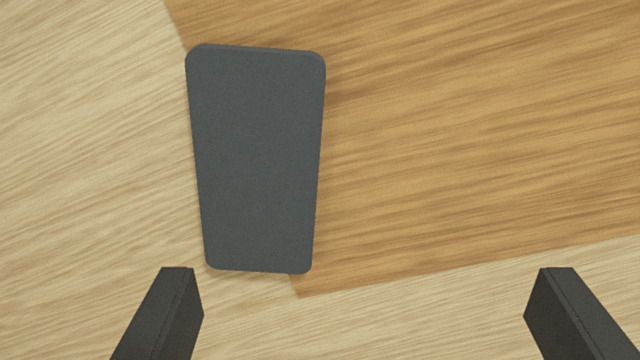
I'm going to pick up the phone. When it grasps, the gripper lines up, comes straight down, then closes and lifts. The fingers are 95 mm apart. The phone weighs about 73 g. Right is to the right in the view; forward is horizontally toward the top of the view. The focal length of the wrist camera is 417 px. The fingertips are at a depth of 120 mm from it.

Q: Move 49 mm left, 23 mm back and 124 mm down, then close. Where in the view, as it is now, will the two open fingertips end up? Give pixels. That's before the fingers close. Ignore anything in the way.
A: [176, 156] and [342, 155]

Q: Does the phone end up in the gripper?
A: Yes

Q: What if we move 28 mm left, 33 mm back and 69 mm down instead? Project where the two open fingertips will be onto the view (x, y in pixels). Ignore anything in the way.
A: [189, 229] and [390, 229]

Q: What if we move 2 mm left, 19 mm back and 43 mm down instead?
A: [228, 244] and [466, 244]

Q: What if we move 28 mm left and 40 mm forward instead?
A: [57, 172] and [454, 170]

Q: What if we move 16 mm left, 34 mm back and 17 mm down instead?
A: [181, 321] and [440, 322]
